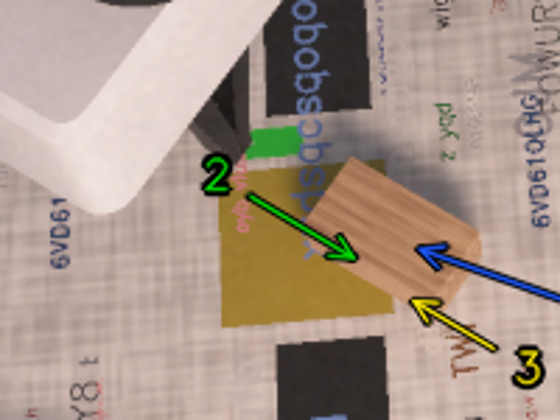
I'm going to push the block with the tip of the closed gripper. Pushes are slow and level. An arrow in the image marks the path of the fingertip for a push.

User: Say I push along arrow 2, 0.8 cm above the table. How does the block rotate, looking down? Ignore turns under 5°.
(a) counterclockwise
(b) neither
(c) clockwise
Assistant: a
